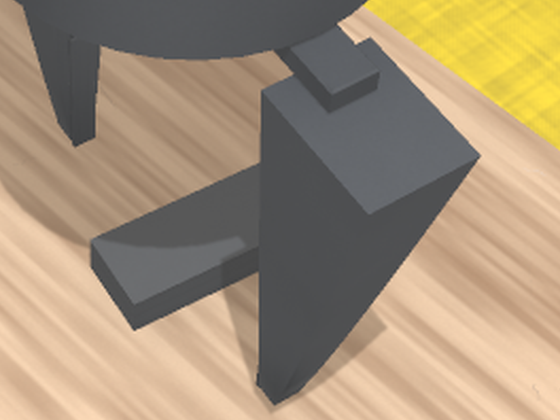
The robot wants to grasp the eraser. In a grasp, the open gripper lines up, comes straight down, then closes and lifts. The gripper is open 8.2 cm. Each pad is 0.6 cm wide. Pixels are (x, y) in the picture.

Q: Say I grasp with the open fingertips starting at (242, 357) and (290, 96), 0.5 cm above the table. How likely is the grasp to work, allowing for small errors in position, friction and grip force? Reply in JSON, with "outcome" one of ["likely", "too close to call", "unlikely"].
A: {"outcome": "too close to call"}
